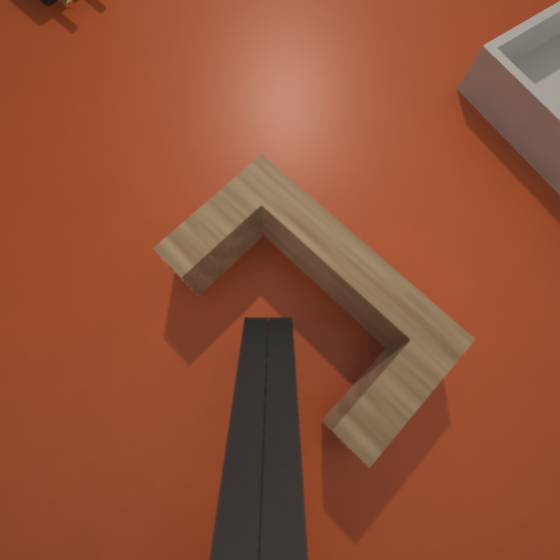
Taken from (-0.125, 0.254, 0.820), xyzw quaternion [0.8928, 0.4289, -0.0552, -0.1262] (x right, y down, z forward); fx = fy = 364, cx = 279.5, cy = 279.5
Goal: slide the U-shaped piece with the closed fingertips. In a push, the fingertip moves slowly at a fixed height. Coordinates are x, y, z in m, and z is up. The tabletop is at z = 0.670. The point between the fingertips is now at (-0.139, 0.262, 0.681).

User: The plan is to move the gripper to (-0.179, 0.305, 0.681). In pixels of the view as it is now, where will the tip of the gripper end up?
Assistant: (289, 202)

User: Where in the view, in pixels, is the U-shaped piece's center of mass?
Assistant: (319, 287)

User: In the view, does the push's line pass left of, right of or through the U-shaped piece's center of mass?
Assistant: Left of it

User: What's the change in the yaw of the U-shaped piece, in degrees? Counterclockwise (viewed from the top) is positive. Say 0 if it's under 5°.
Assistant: -20
